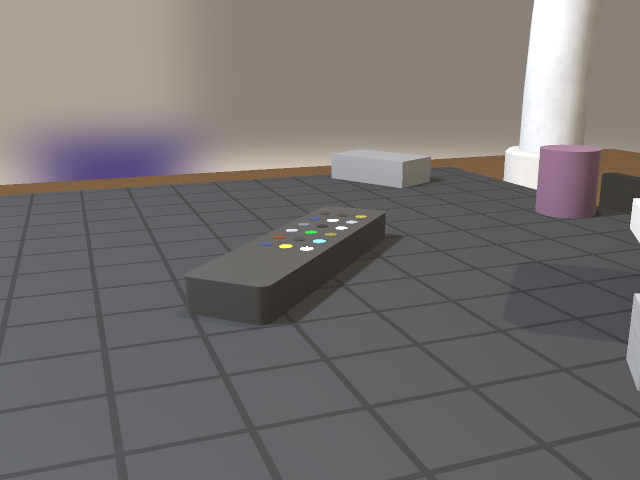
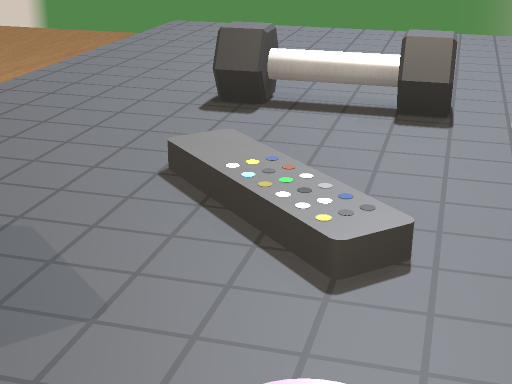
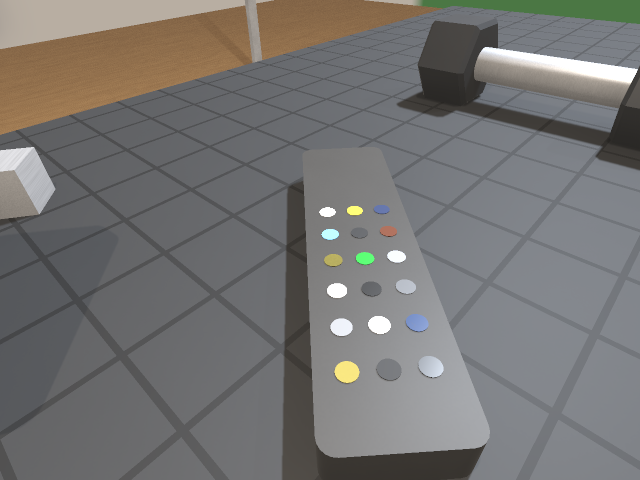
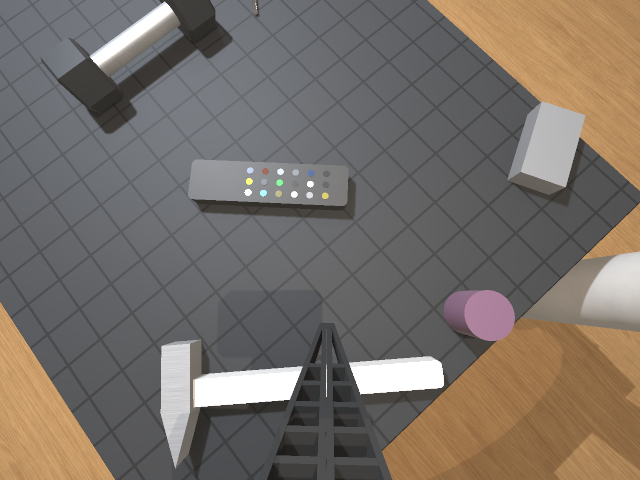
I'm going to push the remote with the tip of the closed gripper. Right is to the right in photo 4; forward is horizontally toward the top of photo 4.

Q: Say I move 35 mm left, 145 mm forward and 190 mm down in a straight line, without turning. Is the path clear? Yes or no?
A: No
